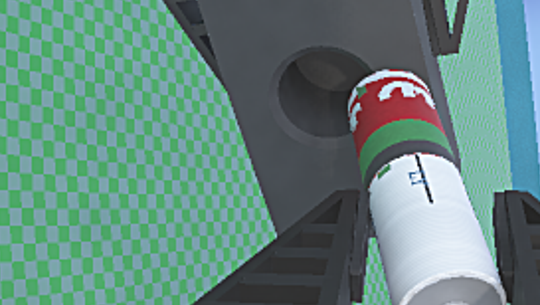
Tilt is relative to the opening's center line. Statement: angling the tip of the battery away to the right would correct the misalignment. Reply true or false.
true
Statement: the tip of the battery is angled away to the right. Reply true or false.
false
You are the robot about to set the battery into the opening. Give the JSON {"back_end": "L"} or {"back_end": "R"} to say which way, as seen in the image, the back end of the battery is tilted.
{"back_end": "R"}
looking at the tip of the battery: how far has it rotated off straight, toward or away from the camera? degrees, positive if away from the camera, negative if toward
-3°
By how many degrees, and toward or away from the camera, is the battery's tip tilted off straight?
3 degrees, toward the camera.
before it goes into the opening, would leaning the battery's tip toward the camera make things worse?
yes
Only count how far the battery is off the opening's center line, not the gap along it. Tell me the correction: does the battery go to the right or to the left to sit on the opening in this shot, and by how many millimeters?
To the left, 11 millimeters
